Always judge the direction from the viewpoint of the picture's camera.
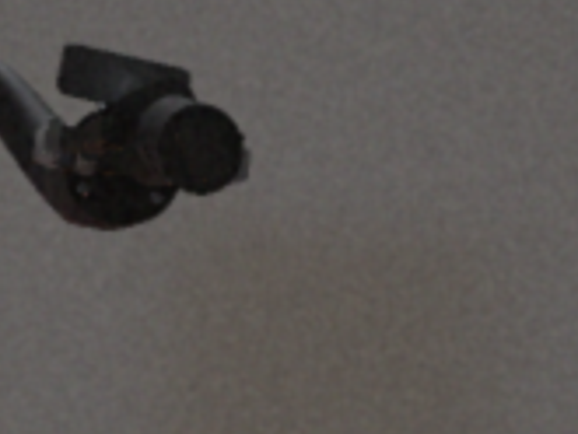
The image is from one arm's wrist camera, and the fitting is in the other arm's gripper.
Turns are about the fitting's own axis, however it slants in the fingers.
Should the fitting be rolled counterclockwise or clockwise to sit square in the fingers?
Clockwise
